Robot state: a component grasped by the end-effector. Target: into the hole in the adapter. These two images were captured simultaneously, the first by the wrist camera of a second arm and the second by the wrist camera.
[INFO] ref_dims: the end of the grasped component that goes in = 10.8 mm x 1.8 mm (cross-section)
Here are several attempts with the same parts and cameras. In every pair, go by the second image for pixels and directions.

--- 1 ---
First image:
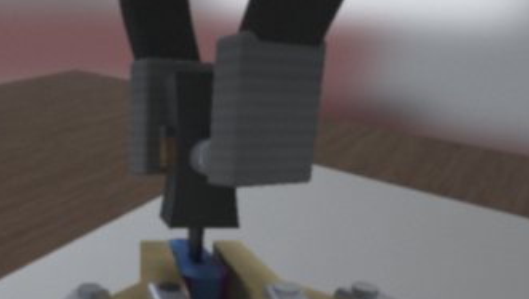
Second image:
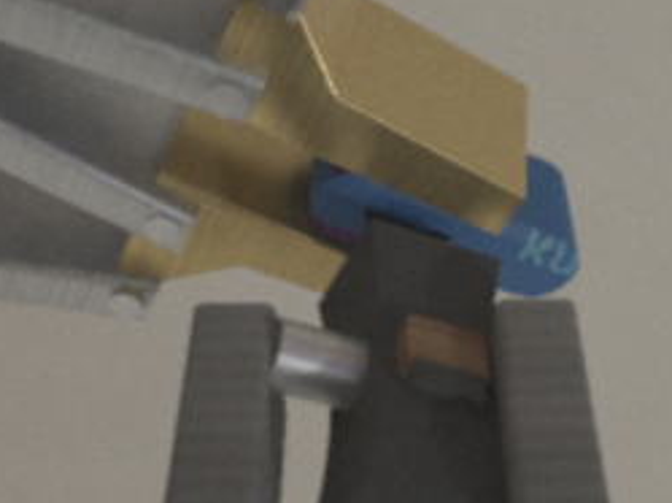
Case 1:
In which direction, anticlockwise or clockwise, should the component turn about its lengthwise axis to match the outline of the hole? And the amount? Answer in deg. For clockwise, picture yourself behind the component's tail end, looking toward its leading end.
0°
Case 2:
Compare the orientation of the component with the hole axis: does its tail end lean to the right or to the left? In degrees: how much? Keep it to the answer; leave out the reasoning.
0°
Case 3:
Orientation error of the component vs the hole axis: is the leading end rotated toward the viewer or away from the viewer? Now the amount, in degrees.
0°
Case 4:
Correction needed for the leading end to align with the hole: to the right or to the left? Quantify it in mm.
left, 0.1 mm

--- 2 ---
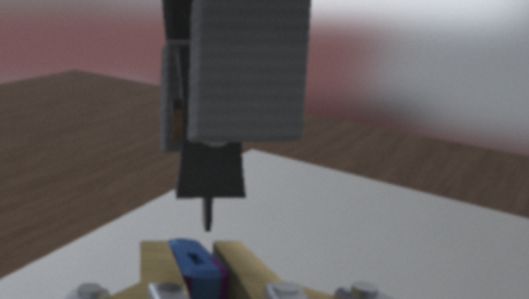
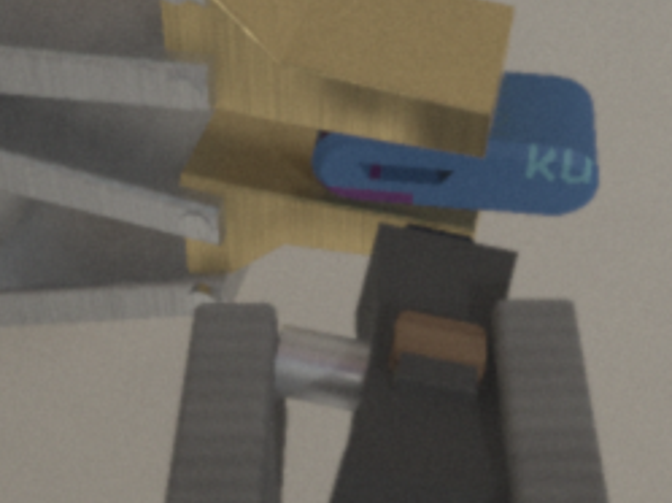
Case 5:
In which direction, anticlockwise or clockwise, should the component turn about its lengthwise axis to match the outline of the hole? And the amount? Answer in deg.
anticlockwise, 9°
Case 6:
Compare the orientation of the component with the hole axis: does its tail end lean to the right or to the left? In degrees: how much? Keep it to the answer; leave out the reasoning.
left, 1°
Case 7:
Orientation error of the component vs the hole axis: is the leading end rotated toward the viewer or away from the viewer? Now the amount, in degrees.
away, 2°
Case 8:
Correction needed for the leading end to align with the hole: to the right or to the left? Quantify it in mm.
left, 4.9 mm

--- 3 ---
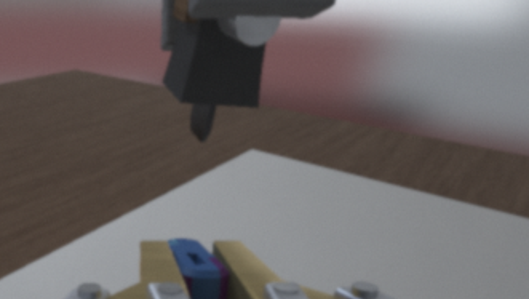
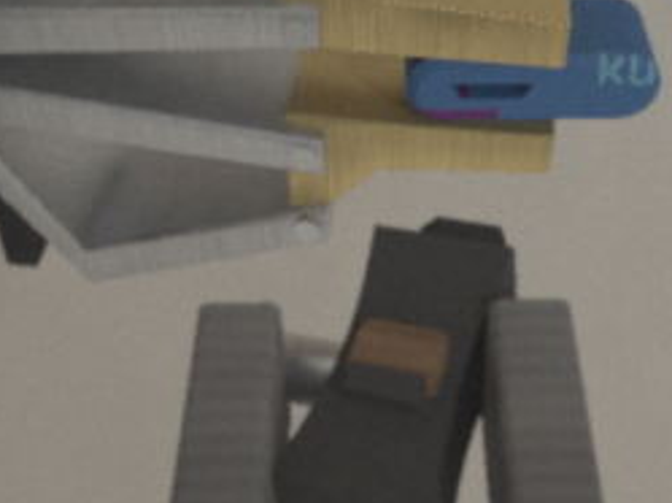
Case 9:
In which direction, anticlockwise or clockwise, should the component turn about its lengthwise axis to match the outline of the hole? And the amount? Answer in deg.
clockwise, 6°
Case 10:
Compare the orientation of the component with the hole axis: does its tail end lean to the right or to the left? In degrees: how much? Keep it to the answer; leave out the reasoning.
left, 19°
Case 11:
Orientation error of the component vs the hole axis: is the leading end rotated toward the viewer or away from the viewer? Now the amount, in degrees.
toward, 3°
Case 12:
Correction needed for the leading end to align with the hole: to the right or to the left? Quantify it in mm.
right, 4.7 mm

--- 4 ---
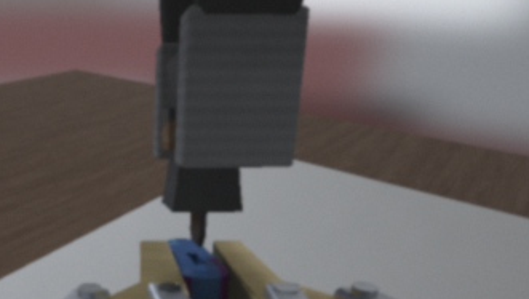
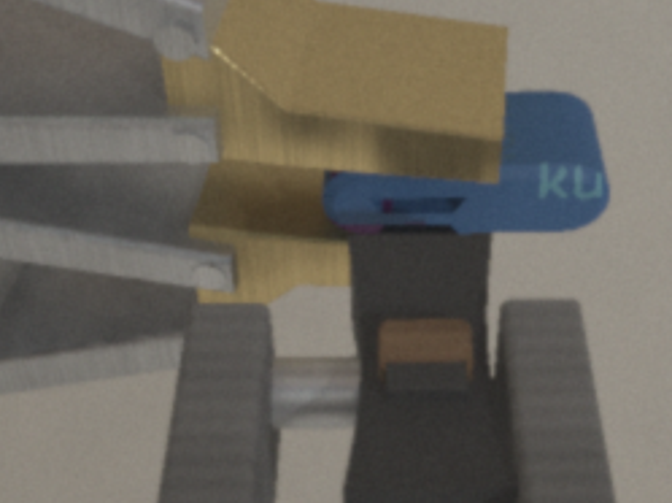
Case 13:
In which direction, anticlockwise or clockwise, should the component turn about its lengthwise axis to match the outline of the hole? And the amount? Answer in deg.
0°
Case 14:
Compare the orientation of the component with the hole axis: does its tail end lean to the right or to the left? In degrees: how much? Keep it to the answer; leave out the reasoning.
0°
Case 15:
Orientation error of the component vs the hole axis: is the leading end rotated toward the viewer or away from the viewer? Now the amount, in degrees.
0°
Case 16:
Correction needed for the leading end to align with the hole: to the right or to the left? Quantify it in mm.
right, 0.2 mm
